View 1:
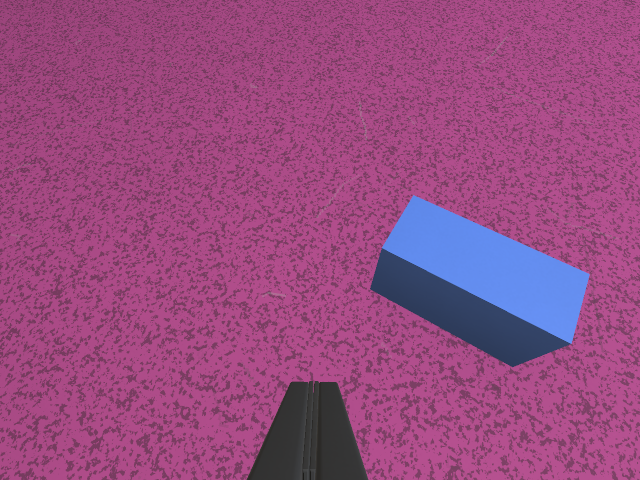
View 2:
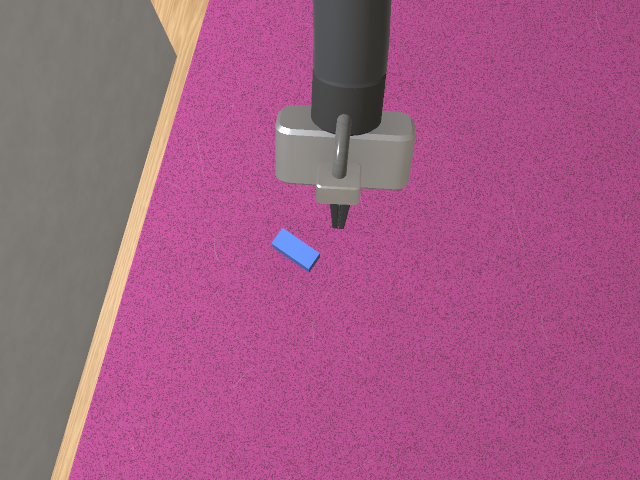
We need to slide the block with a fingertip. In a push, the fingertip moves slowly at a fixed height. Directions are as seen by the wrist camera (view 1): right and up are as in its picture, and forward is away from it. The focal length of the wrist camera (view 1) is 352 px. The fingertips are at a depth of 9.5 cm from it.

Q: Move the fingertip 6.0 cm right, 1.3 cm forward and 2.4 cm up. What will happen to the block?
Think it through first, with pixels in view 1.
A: The push goes from (314, 400) to (511, 304).
In view 1, it goes mostly right.
The center of mass is at (463, 282). Projected to the push's height, it's at (456, 290).
The push's line passes below the center of mass.
Pushing right, below the center of mass, turns it counterclockwise.
Answer: It slides, and turns counterclockwise by about 40° (seen from above).

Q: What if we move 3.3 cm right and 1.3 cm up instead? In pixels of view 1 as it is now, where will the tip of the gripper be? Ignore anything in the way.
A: (437, 352)

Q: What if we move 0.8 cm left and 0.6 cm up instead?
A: (283, 378)
